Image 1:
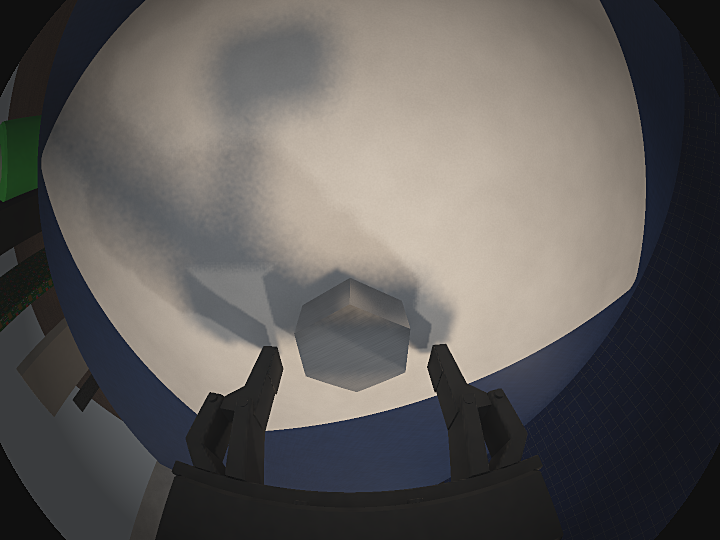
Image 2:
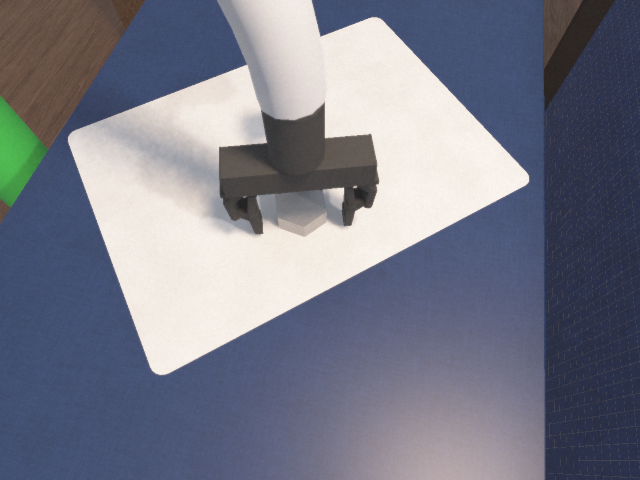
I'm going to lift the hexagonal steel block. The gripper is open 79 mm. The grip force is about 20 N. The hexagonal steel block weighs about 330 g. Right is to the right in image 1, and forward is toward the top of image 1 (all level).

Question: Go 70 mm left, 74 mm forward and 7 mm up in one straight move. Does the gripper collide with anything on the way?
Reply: Yes
